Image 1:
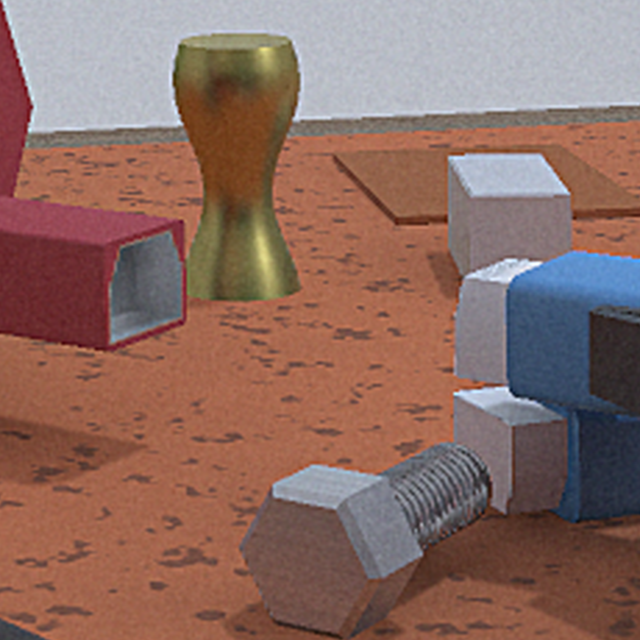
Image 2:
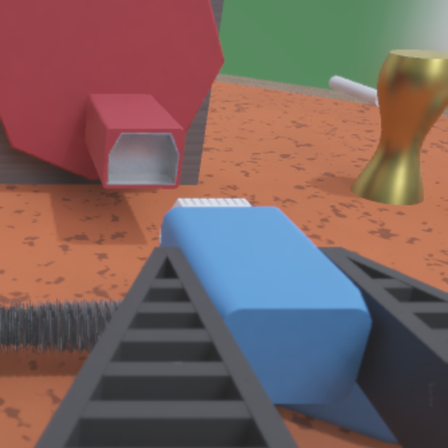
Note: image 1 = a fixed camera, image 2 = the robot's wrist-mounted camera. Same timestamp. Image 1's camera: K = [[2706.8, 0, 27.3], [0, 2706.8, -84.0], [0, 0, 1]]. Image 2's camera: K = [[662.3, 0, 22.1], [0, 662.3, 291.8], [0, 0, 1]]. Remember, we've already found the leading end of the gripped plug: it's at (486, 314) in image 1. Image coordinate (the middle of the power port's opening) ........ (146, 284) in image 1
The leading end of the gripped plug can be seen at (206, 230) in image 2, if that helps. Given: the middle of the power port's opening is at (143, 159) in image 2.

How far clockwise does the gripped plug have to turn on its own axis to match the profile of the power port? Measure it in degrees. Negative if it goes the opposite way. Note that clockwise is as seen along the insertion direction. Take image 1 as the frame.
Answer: +1

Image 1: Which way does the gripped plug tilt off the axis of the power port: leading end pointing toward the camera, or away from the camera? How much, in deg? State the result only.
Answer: Away, 2°
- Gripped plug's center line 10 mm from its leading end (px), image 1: (548, 323)
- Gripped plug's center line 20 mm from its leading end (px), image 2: (234, 274)
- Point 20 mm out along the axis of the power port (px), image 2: (158, 182)
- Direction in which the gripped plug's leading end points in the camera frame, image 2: [0.00, -0.46, 0.89]
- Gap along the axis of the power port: 59.0 mm
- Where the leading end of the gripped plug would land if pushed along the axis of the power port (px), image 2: (149, 149)
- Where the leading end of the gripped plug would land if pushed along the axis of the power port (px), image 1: (150, 266)
